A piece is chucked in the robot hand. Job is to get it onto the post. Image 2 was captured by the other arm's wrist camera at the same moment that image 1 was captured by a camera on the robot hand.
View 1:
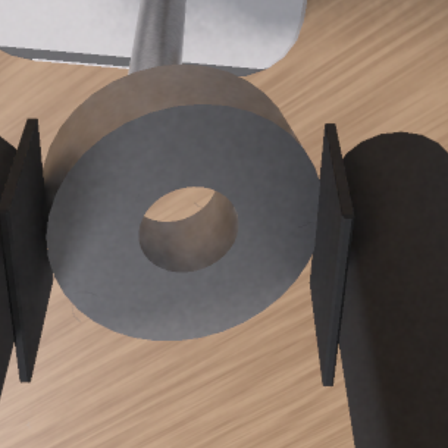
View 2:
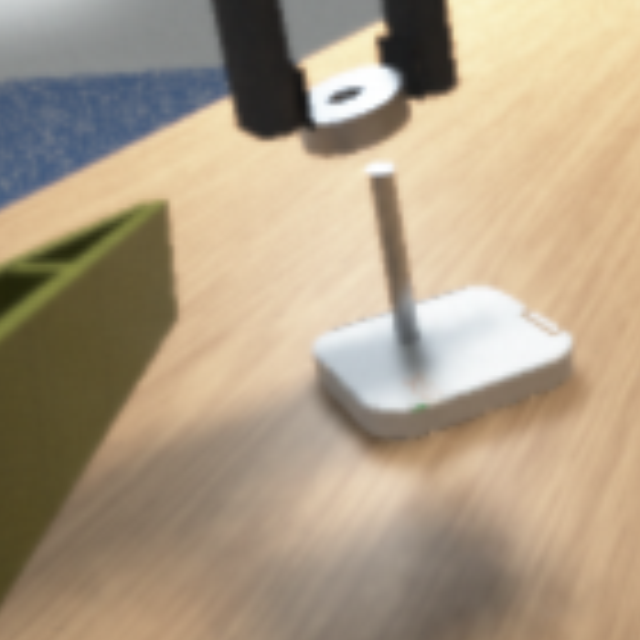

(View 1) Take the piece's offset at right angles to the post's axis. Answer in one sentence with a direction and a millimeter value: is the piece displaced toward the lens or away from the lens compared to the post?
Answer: It is displaced 3 mm away from the lens.

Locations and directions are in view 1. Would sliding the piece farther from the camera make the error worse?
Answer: Yes

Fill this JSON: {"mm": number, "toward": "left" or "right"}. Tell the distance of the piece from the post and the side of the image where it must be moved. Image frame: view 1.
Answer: {"mm": 3, "toward": "left"}

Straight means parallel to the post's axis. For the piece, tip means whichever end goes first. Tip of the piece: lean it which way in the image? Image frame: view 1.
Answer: Right

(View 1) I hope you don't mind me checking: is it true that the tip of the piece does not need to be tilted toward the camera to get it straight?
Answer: No
